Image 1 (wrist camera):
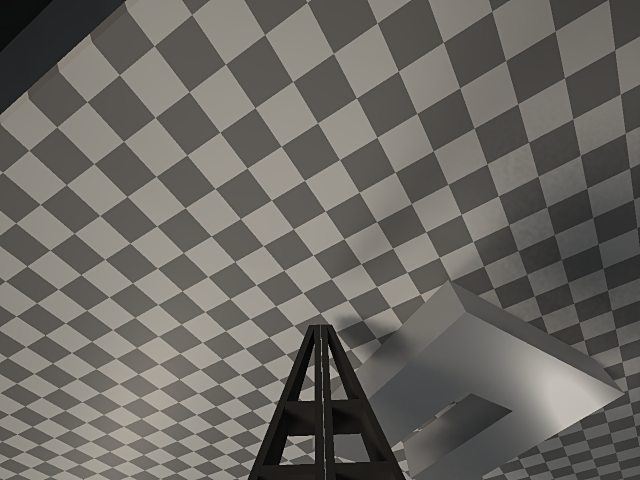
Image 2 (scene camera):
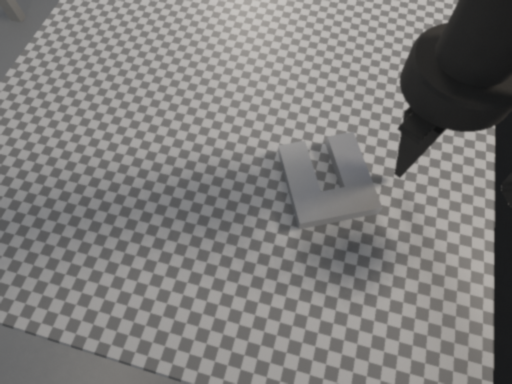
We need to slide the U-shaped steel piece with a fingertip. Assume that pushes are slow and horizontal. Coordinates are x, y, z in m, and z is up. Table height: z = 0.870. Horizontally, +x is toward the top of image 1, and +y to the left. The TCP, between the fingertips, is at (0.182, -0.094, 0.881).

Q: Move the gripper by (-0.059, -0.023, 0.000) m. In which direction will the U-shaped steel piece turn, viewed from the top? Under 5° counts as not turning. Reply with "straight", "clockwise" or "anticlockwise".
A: anticlockwise

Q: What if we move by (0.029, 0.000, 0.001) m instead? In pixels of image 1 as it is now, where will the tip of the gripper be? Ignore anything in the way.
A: (321, 262)

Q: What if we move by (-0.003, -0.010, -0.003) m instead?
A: (348, 331)

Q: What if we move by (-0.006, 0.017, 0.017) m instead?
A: (265, 390)

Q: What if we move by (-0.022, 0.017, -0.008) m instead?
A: (275, 357)
